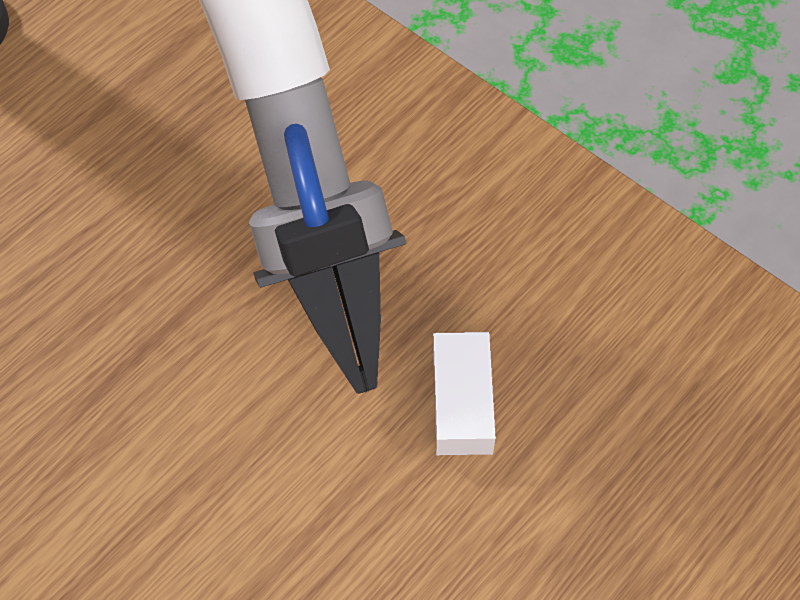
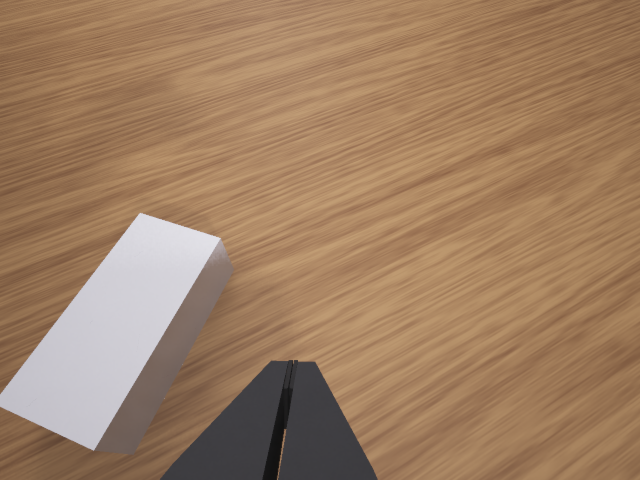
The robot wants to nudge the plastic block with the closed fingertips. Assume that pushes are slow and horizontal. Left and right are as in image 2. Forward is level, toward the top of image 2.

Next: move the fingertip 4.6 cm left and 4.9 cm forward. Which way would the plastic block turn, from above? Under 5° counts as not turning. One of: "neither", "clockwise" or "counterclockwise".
counterclockwise

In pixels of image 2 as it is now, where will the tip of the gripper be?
[180, 248]
